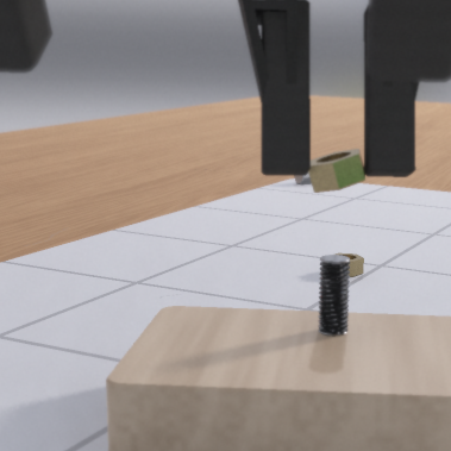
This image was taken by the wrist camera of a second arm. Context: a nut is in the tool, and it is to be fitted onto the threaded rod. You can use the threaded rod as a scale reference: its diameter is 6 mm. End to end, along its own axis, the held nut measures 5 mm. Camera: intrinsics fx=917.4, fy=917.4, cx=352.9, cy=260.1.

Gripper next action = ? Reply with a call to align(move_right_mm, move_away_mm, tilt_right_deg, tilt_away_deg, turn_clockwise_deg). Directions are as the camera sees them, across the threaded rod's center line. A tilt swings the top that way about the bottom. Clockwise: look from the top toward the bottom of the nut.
align(-0.6, 3.5, 16, 2, 0)
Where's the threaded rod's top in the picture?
(335, 258)
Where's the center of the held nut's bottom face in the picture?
(340, 184)
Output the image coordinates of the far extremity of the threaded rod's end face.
(335, 254)
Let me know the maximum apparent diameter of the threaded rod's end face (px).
30
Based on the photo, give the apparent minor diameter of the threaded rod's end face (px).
7
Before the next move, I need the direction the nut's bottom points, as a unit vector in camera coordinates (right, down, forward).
[0.24, 0.93, 0.27]
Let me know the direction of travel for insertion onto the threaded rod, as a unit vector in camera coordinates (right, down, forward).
[-0.03, 0.97, 0.24]
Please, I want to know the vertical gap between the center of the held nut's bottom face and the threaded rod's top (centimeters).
1.49
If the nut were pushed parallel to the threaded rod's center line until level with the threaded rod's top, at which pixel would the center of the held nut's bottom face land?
(338, 262)
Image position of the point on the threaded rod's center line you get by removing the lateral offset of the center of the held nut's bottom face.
(337, 180)
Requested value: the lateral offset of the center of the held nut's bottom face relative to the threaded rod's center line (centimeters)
0.35
